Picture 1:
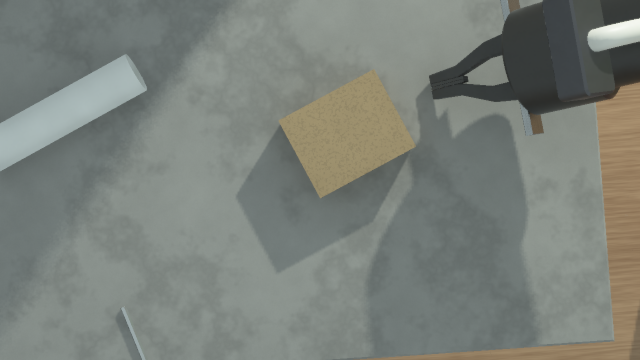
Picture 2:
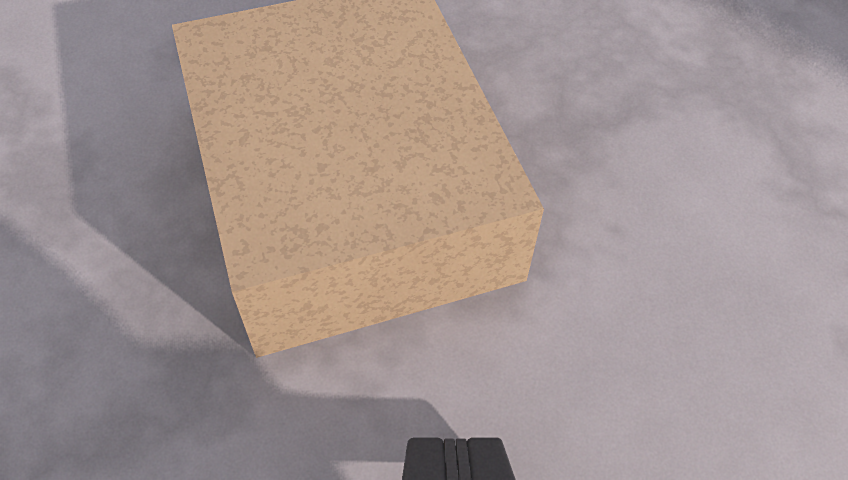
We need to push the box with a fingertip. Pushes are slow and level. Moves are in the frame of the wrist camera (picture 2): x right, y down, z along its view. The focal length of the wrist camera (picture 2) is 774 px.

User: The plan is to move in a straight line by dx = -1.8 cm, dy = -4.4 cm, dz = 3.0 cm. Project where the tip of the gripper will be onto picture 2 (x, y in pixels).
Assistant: [382, 254]

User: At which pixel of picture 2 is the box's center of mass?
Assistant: [346, 150]

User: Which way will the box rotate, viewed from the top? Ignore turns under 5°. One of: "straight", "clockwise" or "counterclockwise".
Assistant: straight

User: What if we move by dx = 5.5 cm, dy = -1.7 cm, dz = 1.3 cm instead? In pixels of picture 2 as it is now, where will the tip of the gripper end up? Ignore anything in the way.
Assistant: [684, 369]

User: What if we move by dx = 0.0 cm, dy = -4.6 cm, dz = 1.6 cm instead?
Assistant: [452, 248]
